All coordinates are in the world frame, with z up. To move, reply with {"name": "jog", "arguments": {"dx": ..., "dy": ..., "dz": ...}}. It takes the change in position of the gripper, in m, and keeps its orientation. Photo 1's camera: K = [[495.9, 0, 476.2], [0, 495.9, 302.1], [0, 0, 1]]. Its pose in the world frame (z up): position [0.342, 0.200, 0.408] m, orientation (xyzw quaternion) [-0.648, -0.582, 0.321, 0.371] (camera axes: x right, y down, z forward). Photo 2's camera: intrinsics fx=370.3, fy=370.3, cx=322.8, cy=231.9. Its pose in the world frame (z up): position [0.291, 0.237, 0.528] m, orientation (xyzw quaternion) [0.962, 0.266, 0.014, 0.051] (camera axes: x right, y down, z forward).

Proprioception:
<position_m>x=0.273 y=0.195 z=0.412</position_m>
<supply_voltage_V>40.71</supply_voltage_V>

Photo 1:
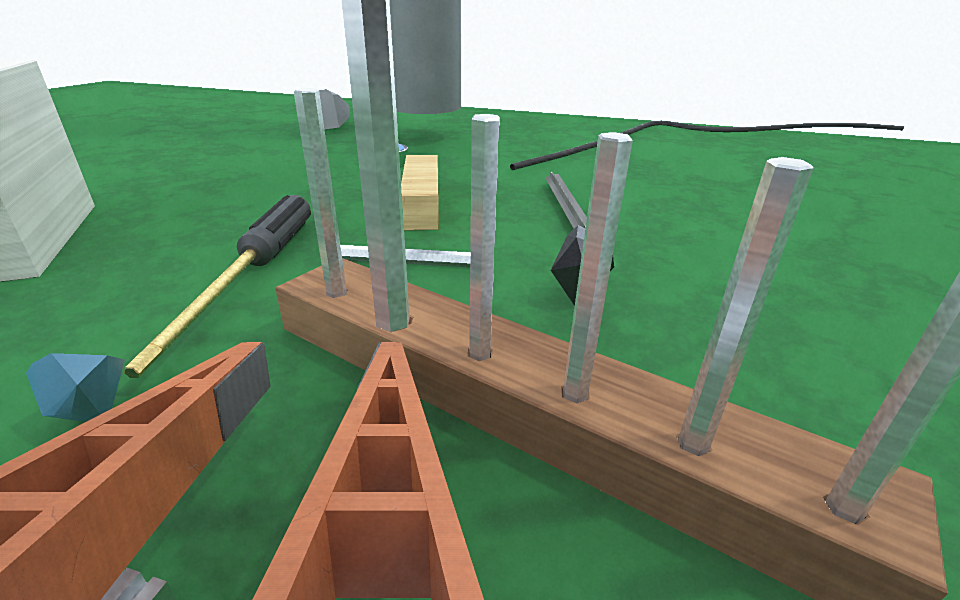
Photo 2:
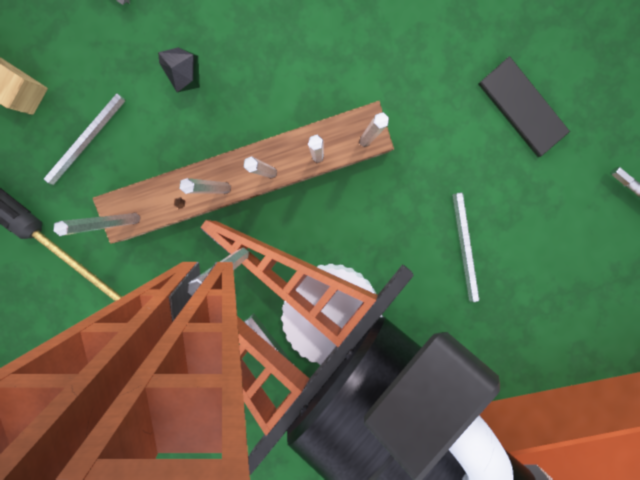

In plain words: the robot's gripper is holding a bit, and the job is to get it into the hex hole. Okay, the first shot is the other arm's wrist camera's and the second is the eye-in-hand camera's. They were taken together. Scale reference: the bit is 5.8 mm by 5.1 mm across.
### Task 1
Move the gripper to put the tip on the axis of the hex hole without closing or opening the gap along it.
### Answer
{"name": "jog", "arguments": {"dx": -0.044, "dy": -0.001, "dz": 0.000}}

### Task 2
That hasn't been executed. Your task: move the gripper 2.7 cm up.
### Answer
{"name": "jog", "arguments": {"dx": 0.000, "dy": 0.000, "dz": 0.027}}
